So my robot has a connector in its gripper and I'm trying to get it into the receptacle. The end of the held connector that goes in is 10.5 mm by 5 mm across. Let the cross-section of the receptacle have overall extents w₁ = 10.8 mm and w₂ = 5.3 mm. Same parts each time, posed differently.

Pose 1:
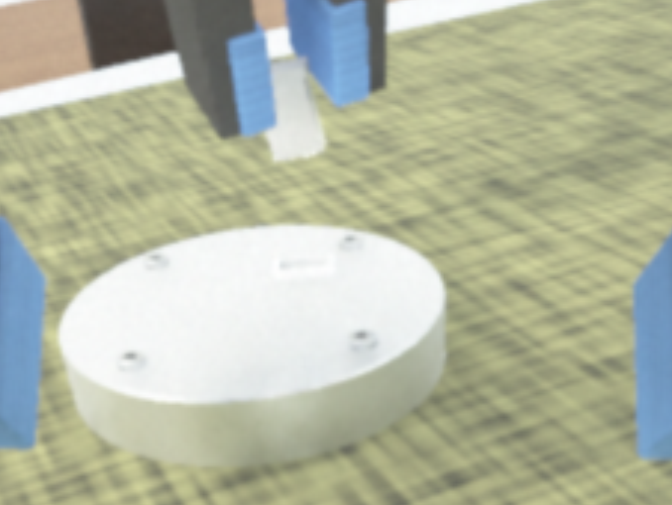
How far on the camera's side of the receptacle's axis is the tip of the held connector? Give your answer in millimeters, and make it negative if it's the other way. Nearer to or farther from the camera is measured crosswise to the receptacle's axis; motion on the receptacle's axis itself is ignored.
-9.1
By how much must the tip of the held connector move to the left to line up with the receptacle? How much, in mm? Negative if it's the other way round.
1.6
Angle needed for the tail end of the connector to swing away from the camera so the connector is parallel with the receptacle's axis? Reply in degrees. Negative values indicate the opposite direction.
5
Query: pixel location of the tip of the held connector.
(300, 152)
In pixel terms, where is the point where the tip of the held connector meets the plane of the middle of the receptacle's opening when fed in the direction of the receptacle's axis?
(309, 245)
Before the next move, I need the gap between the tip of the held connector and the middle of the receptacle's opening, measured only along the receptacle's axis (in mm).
20.5 mm

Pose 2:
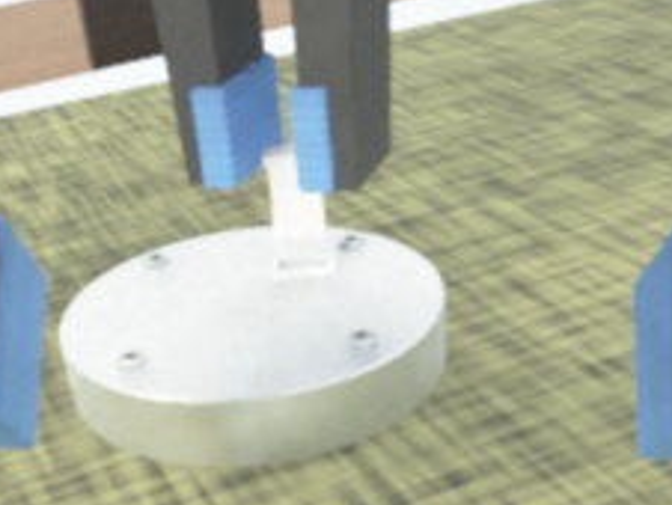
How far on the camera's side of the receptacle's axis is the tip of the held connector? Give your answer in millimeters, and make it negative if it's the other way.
0.1
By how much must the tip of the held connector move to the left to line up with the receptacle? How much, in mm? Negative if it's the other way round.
0.0
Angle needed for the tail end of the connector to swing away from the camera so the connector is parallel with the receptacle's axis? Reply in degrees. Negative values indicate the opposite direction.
0
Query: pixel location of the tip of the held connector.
(300, 234)
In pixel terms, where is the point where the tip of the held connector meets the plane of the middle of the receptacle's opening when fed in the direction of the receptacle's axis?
(303, 263)
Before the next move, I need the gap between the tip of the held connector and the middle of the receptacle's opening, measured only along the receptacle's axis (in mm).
6.4 mm

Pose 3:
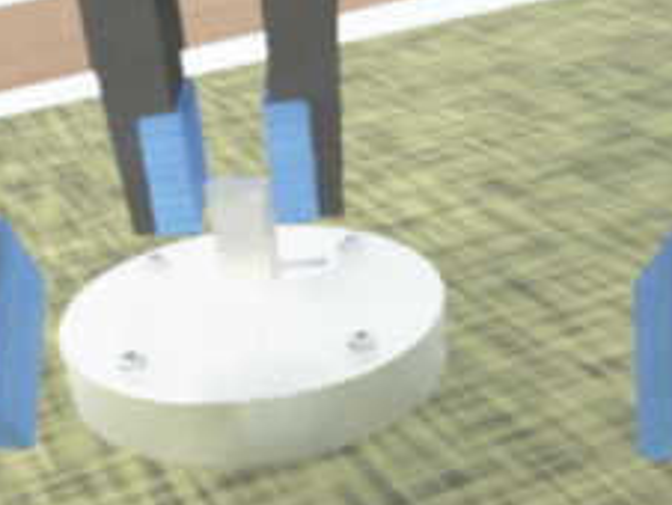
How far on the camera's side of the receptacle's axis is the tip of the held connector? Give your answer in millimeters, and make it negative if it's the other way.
32.2
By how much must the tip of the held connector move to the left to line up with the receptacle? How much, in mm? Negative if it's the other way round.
-10.5
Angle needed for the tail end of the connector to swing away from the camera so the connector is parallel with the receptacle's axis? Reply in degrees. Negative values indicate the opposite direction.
-2
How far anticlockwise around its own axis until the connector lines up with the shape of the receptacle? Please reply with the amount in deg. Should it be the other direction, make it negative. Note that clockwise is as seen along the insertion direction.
25
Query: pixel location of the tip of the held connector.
(251, 280)
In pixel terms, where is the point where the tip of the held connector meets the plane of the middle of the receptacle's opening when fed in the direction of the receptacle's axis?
(259, 338)
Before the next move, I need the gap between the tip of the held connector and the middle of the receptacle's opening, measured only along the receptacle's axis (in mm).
11.9 mm

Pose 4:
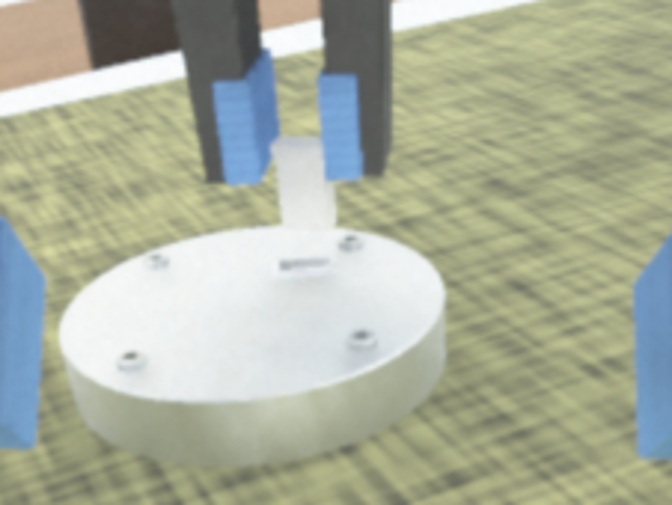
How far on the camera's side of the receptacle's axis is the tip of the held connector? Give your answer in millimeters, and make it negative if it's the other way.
-1.0
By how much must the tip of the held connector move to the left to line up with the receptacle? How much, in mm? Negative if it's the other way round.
2.0
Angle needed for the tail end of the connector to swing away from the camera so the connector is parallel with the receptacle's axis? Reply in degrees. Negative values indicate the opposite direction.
0
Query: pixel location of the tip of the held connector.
(309, 227)
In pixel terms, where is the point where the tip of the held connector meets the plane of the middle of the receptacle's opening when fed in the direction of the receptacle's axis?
(312, 260)
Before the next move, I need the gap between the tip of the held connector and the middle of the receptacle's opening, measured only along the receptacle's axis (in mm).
7.4 mm

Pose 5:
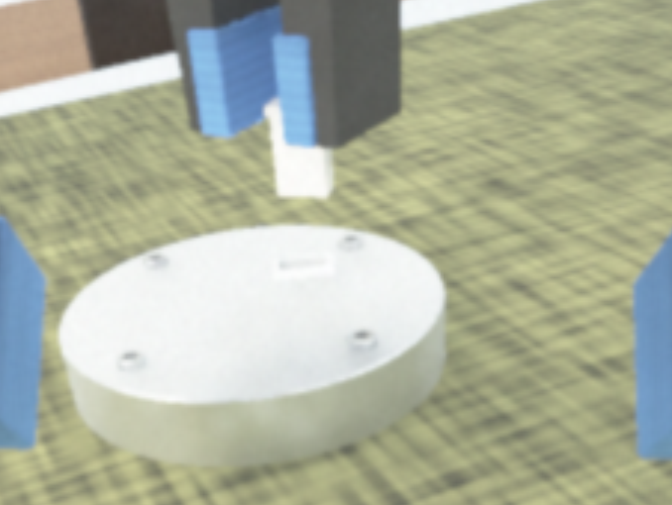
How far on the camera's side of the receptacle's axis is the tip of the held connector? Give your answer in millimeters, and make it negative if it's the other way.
1.0
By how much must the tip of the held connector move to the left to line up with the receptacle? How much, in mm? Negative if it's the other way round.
2.0
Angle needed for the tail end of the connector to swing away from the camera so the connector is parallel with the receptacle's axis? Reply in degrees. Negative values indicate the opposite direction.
0
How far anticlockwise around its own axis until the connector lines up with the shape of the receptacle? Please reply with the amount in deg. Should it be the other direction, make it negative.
18
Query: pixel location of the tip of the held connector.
(306, 192)
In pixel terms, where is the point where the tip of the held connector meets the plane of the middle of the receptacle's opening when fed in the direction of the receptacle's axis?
(312, 264)
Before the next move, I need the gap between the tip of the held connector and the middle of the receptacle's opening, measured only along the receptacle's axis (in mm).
15.5 mm

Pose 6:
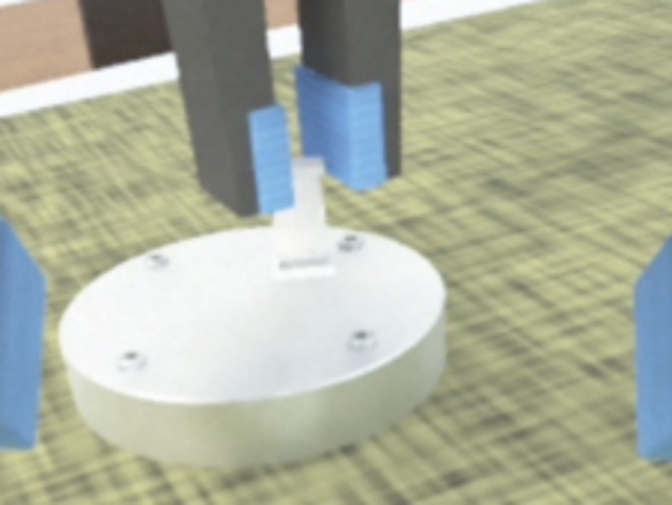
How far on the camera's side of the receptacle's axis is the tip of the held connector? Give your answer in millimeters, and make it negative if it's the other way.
0.0
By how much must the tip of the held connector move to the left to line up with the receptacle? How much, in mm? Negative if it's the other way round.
0.0
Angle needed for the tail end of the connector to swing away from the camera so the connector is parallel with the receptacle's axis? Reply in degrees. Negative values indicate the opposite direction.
0
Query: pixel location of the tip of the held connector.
(301, 247)
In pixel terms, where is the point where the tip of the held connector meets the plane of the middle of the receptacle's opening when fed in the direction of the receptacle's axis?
(303, 263)
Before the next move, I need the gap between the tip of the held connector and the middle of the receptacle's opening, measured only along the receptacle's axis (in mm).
3.6 mm

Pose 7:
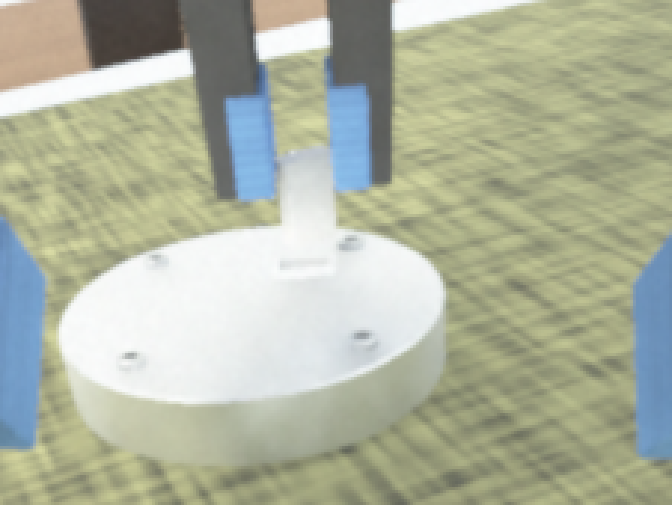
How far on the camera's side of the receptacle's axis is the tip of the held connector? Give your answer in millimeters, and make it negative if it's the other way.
-0.1
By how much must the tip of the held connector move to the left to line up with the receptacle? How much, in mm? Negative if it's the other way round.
2.0
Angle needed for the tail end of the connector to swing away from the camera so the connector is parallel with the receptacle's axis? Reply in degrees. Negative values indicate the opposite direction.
0
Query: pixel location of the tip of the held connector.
(310, 239)
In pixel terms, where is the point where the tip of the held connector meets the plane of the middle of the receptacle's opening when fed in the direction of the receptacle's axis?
(312, 262)
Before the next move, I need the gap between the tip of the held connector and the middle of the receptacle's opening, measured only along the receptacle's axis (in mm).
5.1 mm

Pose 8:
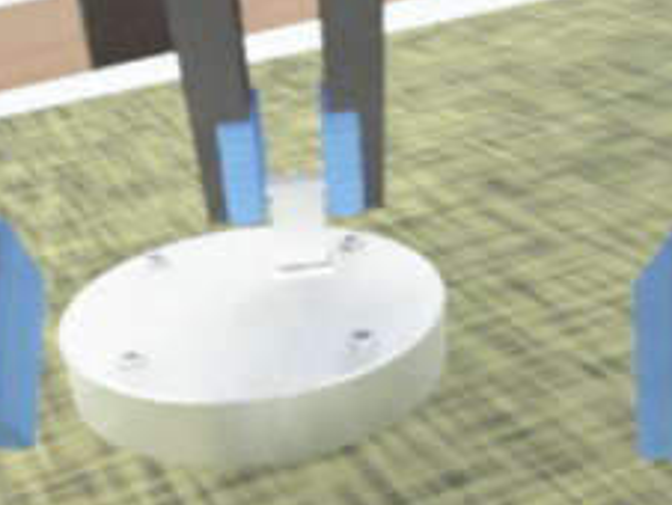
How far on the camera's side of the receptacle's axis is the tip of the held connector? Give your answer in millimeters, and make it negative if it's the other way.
0.0
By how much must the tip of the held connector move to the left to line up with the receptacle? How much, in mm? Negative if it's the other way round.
0.0
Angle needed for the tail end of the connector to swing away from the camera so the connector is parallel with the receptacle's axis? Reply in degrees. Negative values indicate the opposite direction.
0
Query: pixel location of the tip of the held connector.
(303, 260)
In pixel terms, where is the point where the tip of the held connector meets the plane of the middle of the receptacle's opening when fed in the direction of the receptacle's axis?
(303, 263)
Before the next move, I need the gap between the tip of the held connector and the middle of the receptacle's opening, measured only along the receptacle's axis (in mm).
0.6 mm
